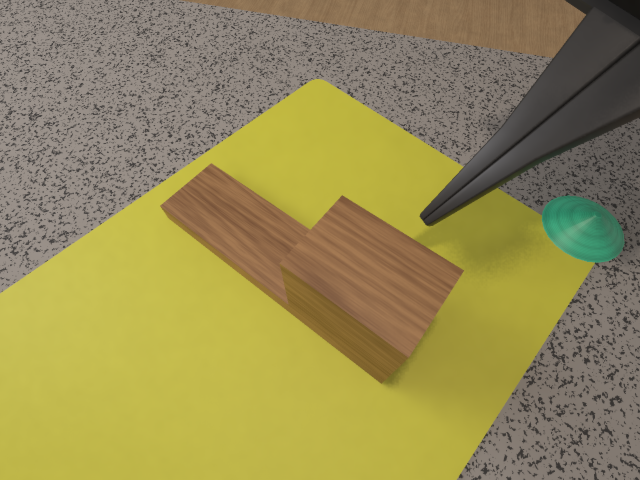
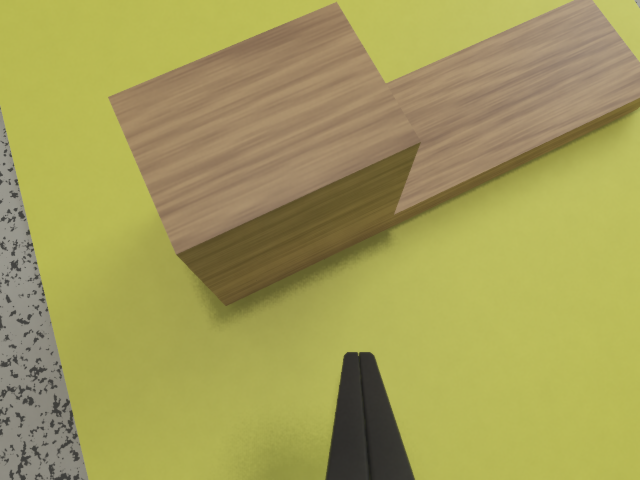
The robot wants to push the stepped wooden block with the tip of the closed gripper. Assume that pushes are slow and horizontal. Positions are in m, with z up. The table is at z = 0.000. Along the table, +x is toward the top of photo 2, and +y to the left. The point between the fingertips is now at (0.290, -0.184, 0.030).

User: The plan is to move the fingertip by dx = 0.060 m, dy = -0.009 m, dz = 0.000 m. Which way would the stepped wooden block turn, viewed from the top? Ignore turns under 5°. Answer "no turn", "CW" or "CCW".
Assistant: CCW
